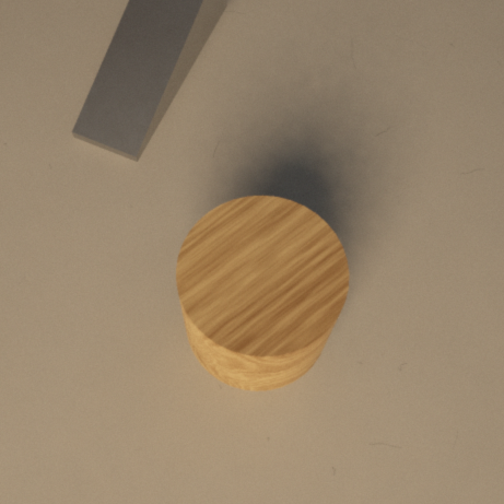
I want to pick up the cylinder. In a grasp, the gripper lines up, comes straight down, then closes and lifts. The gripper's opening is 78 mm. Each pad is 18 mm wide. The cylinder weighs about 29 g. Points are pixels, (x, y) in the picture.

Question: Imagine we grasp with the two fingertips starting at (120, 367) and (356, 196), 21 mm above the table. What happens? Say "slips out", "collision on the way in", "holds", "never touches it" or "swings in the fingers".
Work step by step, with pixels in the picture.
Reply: Way in: clear.
The fingers overlap it by 16 mm from their tips.
Width at the pads: 40 mm
Once gripped, the pads press on it head-on.
Weight: about 29 g
Center of mass: (259, 298), 6 mm horizontally from the middle of where it's gripped
The pads can hold that.
Answer: holds
